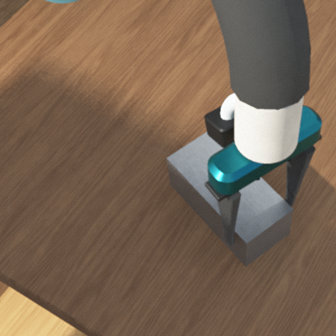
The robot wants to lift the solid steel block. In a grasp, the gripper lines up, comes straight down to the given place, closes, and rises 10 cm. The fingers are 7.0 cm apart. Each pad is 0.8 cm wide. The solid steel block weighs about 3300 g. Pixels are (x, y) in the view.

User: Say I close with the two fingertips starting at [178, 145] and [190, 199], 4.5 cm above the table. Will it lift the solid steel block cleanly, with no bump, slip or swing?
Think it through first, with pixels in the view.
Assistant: Way in: clear.
The fingers overlap it by 0.8 cm from their tips.
They meet a corner or a slope.
That's too steep for friction to hold.
Answer: No.
